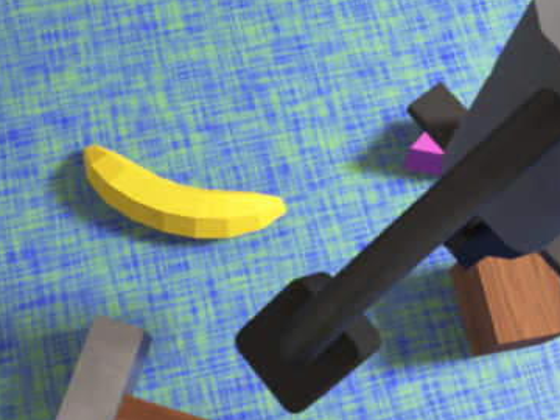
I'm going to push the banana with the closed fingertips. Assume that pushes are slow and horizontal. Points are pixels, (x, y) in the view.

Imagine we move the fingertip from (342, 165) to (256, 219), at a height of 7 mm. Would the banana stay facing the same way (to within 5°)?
No
